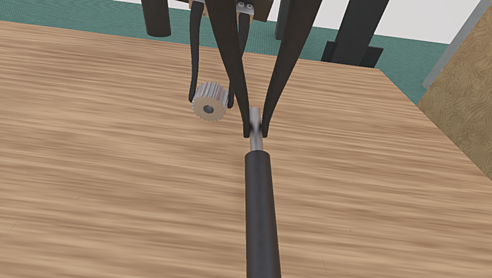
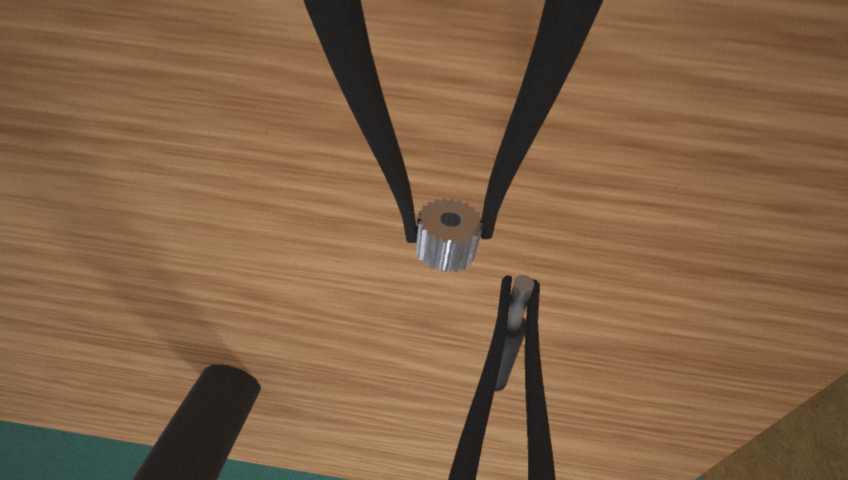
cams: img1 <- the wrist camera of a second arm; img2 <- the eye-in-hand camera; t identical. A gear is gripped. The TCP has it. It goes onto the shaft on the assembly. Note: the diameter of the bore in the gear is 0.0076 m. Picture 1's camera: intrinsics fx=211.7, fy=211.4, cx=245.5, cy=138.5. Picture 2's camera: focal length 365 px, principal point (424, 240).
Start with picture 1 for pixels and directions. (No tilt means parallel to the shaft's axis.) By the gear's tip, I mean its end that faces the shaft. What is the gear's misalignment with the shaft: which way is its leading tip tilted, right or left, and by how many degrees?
Left, 7 degrees

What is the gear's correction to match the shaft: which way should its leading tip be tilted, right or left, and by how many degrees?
Right, 7 degrees

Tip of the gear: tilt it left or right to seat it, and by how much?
Right by 7°

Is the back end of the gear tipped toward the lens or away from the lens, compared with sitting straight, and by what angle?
Away from the lens, 6°

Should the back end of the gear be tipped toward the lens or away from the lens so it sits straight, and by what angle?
Toward the lens, 6°

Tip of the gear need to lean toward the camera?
No

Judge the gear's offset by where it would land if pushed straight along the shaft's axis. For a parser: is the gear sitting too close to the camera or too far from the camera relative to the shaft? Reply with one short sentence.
It is too far from the camera.

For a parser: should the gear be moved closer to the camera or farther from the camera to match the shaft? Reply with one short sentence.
It should be moved closer to the camera.

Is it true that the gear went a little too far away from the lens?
Yes

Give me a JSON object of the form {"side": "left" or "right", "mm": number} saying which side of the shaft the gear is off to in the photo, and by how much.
{"side": "left", "mm": 31.0}

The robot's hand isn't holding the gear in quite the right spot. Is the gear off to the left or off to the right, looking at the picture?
It's off to the left.

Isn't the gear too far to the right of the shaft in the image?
No
